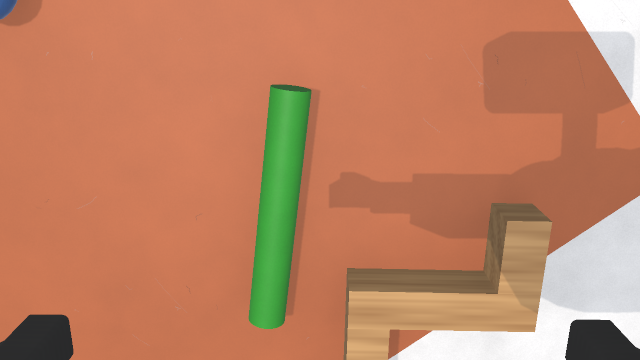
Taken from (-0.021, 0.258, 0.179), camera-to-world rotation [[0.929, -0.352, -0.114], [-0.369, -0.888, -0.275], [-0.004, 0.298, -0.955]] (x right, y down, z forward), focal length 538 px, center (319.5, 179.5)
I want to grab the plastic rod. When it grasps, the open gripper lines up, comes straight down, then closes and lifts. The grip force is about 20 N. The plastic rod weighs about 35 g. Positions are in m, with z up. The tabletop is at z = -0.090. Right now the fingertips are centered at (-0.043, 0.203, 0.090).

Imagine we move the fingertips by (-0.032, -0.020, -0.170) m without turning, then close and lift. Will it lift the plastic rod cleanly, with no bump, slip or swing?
Yes.

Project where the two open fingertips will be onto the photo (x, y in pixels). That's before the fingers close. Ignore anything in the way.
(185, 195) and (369, 197)

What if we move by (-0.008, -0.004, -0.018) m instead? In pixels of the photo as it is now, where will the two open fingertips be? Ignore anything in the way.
(84, 315) and (499, 319)

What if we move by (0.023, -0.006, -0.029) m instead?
(222, 255) and (615, 258)

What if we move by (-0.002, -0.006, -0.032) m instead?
(132, 283) and (506, 286)

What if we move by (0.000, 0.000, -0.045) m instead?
(146, 238) and (494, 242)
